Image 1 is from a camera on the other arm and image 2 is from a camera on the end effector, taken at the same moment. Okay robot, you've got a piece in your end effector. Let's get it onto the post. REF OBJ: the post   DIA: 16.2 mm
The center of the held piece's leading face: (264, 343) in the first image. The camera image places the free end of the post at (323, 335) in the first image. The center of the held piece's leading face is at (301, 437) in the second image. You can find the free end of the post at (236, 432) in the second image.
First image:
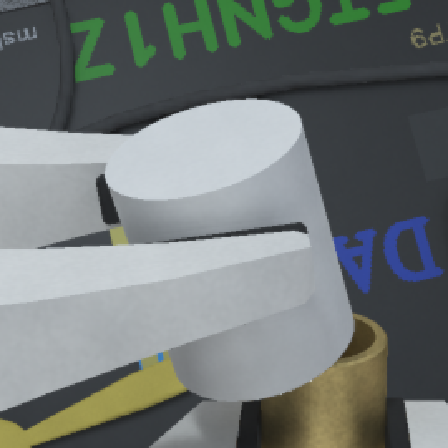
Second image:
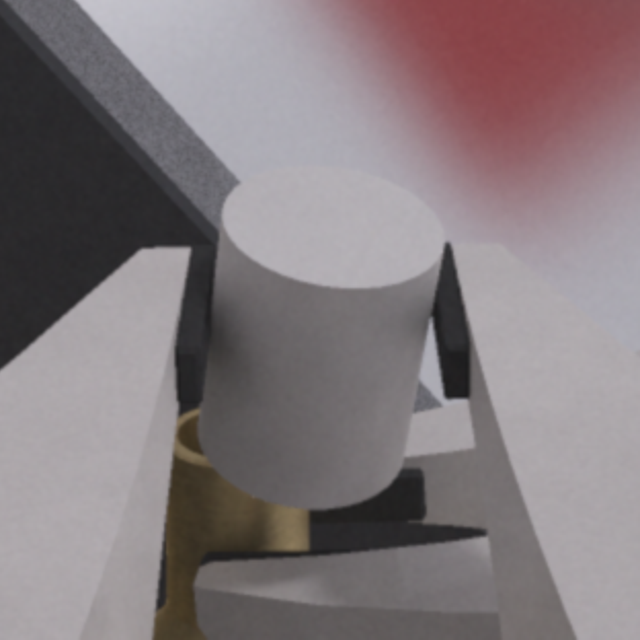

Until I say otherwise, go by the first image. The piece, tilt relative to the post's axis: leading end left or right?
right
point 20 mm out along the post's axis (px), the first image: (323, 186)
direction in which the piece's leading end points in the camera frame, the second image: [-0.12, 0.89, 0.43]
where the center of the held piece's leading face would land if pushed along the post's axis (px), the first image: (264, 365)
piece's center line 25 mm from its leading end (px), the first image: (207, 161)
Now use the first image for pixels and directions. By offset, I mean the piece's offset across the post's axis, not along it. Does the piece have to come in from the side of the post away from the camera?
No
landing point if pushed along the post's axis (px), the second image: (301, 464)
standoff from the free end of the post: 0.3 cm
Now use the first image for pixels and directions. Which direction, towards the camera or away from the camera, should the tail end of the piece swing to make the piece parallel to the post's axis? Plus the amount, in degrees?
away, 9°
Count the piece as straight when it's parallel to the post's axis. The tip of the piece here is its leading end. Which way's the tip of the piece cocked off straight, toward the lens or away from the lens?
Away
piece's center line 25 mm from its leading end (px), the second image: (331, 239)
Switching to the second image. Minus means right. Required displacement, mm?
7 mm
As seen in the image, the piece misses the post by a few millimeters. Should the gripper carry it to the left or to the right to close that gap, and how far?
To the left, 7 mm
